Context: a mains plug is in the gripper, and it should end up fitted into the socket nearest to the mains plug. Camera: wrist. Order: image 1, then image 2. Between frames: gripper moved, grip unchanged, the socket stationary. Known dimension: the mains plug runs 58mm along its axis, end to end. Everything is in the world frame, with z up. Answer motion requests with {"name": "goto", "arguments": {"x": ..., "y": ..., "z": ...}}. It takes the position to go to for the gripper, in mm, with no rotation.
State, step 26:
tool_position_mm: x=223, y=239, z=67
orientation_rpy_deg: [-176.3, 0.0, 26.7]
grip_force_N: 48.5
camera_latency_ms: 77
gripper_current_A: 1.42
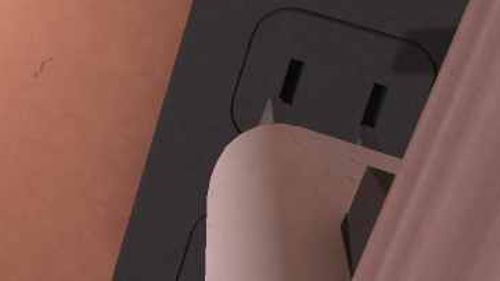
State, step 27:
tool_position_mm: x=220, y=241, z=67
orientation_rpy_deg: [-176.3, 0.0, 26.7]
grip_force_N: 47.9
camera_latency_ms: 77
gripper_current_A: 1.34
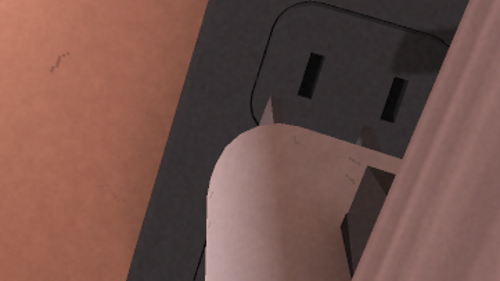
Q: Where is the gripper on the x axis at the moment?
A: 220
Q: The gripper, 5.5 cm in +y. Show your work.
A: Now at x=220, y=241, z=67
Move by x=0, y=55, z=0
x: 220 + 0 = 220
y: 241 + 55 = 296
z: 67 + 0 = 67
=> {"name": "goto", "arguments": {"x": 220, "y": 296, "z": 67}}
